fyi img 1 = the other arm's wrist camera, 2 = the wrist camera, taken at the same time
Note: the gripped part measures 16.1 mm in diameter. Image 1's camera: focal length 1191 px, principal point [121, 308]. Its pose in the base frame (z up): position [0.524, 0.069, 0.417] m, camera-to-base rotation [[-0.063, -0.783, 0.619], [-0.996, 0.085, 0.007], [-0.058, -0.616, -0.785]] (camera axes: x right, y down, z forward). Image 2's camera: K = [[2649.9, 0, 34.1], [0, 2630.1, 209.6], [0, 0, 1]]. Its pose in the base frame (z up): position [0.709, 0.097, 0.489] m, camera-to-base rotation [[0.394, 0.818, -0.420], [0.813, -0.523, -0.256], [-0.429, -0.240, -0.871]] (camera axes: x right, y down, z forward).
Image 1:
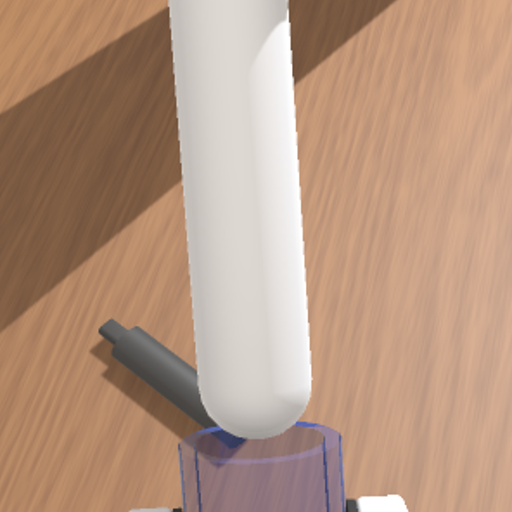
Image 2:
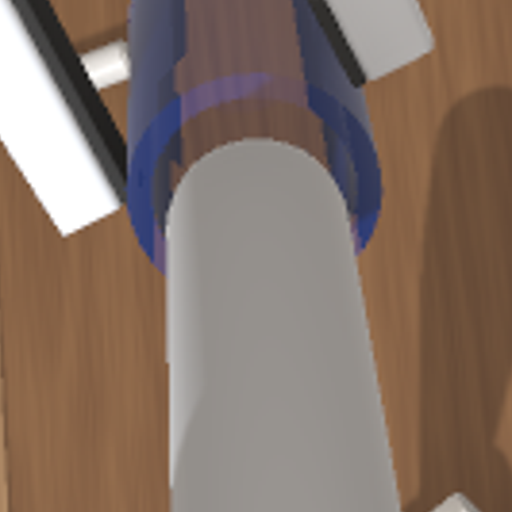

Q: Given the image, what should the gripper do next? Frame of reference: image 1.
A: It's lined up and straight, so slide it straight in.
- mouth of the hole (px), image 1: [258, 440]
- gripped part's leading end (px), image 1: [258, 436]
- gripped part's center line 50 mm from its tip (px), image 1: [233, 83]
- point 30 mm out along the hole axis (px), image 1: [244, 232]
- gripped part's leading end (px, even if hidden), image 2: [254, 195]
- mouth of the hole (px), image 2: [254, 192]
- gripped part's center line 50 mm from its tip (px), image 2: [279, 452]
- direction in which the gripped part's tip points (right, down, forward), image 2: [0.04, -0.39, 0.92]
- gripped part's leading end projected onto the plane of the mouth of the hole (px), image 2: [254, 192]
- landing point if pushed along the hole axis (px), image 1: [258, 440]
